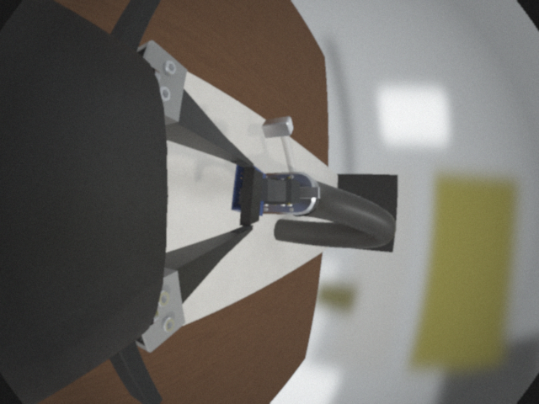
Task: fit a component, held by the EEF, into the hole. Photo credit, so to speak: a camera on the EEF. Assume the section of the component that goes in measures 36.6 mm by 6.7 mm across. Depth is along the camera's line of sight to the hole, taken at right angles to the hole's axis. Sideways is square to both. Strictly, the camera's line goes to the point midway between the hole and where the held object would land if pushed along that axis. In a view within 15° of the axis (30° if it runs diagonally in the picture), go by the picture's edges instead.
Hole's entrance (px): (239, 185)
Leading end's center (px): (256, 196)
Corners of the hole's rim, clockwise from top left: (238, 164), (245, 163), (241, 207), (233, 207)
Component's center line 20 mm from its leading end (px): (248, 196)
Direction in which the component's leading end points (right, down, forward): [0.22, -0.02, 0.97]
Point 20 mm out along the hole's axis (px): (225, 177)
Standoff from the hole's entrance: 4.2 mm
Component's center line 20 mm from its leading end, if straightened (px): (243, 190)
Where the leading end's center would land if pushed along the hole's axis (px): (259, 198)
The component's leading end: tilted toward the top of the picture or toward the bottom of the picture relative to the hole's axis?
Up
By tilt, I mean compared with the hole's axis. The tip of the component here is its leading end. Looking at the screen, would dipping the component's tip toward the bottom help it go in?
Yes
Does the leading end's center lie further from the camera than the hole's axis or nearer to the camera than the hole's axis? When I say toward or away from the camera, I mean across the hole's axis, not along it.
Nearer
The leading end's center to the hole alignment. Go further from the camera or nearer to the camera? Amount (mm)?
Further, 22.1 mm
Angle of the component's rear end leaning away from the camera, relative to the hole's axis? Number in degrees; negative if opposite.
-14
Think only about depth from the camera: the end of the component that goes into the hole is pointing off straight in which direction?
Away from the camera
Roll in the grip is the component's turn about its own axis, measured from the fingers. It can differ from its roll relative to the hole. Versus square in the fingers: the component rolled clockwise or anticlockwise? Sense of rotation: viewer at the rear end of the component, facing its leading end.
Clockwise
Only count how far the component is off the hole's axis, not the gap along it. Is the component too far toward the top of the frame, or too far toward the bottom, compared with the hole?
Too far toward the bottom
